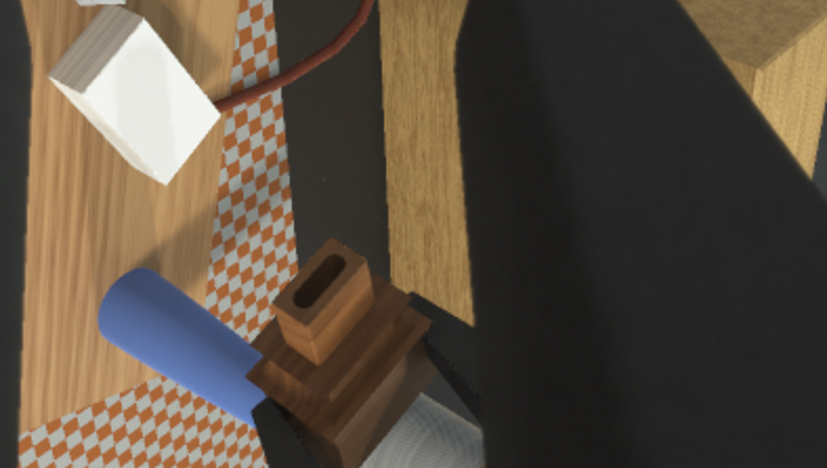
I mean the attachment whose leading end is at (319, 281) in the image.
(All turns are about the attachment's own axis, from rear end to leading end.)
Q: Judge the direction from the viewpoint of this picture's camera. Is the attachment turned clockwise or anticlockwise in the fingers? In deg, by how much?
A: anticlockwise, 16°

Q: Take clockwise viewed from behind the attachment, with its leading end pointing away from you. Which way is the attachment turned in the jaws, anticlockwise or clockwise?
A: clockwise

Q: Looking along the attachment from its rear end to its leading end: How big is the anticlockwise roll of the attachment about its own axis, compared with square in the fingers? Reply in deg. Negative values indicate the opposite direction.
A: -16

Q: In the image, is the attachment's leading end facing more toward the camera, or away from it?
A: toward

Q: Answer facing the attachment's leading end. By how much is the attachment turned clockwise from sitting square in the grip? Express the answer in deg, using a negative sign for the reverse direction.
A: -16
